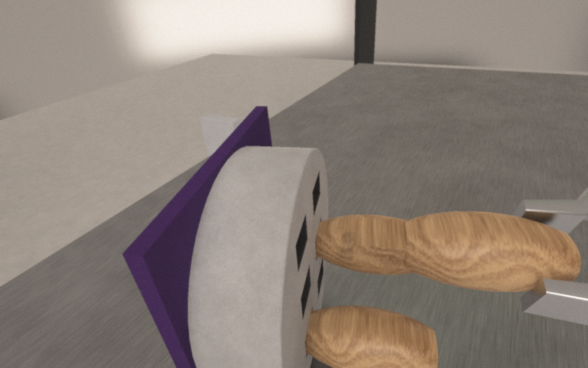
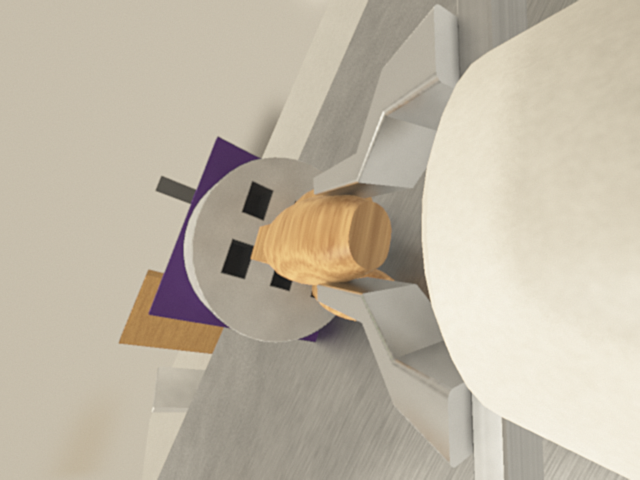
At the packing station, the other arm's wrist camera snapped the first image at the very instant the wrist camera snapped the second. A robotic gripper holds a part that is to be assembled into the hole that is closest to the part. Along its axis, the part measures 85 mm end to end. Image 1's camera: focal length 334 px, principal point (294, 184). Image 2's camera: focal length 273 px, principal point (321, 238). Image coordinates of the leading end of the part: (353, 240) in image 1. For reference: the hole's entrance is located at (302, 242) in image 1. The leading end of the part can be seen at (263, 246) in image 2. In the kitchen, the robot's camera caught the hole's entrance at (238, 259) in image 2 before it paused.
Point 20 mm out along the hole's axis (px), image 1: (347, 246)
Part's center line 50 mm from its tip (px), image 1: (471, 249)
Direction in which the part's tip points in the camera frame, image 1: [-0.98, -0.05, 0.19]
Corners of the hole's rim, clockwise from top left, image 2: (232, 239), (254, 246), (244, 278), (221, 272)
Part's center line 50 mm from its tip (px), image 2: (310, 241)
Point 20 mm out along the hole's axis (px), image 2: (249, 260)
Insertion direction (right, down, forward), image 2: [-0.54, 0.03, 0.84]
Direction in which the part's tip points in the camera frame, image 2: [-0.56, 0.06, 0.83]
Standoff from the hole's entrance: 21.8 mm
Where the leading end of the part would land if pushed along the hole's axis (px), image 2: (251, 246)
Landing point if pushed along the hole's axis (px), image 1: (306, 235)

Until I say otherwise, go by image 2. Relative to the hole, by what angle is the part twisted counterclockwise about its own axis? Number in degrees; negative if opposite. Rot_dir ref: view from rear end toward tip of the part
2

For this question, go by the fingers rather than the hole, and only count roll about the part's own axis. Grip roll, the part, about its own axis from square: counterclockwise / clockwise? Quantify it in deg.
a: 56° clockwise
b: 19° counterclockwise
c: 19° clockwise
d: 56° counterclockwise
c

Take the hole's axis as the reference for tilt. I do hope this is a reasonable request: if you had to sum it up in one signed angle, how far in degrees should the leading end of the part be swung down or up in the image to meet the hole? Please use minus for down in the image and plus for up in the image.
+2°

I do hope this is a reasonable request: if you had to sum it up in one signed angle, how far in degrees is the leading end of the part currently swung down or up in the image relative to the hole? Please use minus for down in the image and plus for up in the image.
-2°

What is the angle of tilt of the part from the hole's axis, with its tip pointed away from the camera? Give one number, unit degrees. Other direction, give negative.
-1

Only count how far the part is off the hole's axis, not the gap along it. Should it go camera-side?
Yes.

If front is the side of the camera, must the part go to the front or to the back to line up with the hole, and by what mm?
To the front, 7.3 mm.
